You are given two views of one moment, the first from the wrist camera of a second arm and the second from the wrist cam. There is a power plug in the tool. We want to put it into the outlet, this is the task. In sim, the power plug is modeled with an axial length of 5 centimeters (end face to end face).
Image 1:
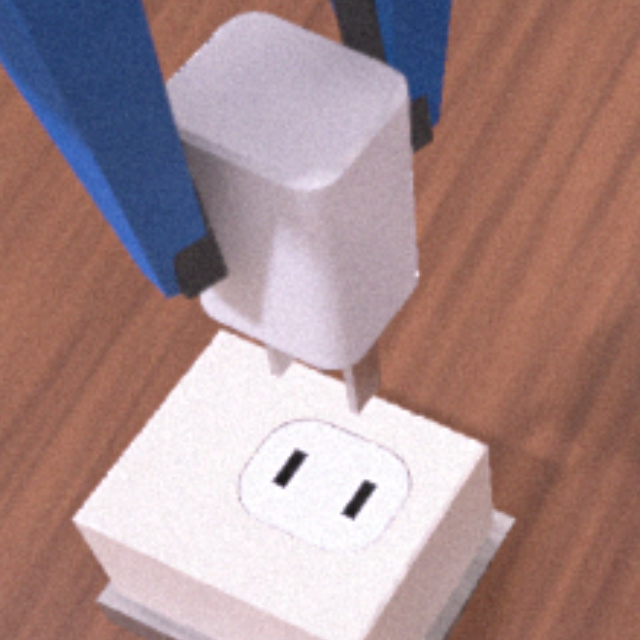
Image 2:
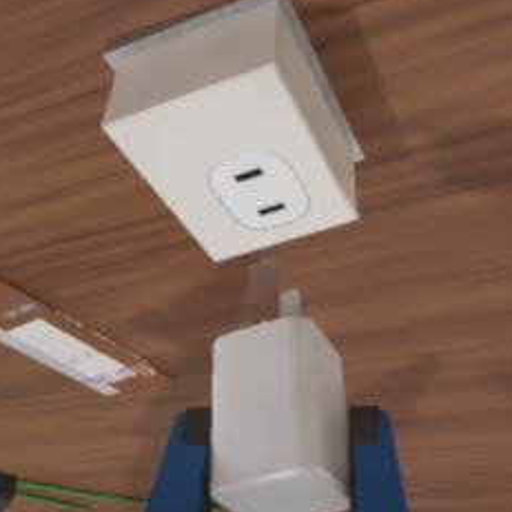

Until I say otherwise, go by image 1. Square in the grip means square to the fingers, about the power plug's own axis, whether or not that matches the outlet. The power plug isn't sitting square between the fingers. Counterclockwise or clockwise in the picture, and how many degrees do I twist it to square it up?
Clockwise, 21°

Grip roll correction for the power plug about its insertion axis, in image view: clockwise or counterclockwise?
clockwise

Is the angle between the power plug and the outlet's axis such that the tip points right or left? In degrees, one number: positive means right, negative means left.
-3

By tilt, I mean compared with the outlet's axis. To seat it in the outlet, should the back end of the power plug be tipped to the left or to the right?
left

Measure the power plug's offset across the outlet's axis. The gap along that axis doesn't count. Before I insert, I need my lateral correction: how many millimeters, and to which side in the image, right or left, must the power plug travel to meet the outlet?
4 mm, left
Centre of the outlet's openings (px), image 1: [324, 483]
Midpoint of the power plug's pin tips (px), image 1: [326, 381]
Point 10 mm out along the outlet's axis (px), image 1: [314, 448]
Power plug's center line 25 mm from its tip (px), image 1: [306, 256]
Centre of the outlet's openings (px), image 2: [260, 192]
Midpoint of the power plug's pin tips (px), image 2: [275, 277]
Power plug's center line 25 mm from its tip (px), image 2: [280, 376]
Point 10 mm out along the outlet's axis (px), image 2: [259, 222]
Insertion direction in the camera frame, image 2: [-0.06, -0.77, 0.64]
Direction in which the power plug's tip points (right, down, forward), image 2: [-0.10, -0.78, 0.62]
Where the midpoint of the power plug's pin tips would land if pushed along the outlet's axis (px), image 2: [276, 197]
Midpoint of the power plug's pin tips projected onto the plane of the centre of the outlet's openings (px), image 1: [351, 478]
